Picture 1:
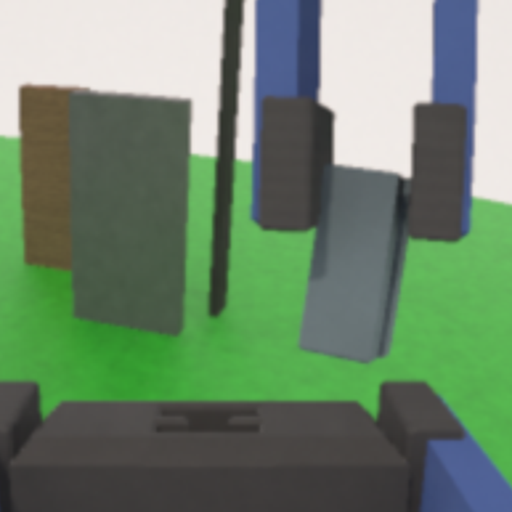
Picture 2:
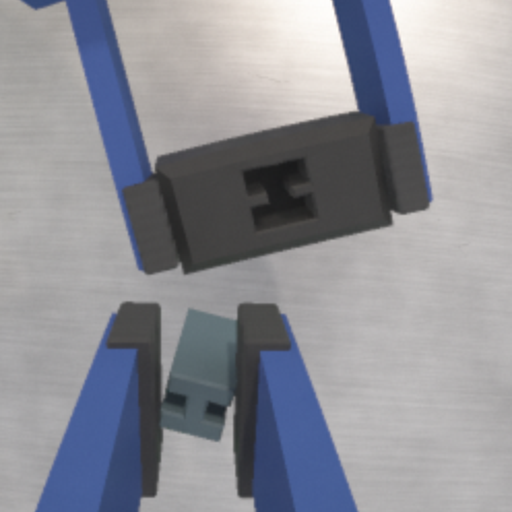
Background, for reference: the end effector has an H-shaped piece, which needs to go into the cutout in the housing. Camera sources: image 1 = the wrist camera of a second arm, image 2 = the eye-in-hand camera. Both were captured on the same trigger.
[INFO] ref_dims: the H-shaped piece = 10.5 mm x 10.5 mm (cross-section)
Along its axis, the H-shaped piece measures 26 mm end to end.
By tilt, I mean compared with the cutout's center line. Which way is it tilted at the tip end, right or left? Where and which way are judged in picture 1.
left

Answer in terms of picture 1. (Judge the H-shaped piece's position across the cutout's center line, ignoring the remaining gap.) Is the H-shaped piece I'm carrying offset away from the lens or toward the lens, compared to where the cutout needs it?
It's offset away from the lens.

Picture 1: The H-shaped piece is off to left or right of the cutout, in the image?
Right

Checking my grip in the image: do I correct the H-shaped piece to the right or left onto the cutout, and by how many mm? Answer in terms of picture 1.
Left, 17.0 mm

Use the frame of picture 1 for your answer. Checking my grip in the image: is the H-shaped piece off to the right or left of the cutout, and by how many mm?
Right, 17.0 mm
